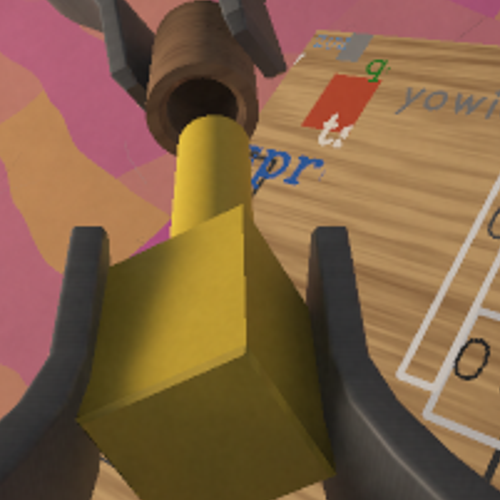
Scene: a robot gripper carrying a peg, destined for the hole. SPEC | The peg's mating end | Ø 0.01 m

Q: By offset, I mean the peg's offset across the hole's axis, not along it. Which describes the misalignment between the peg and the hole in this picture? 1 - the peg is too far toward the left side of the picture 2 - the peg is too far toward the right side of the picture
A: 2

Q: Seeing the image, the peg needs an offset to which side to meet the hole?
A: The left
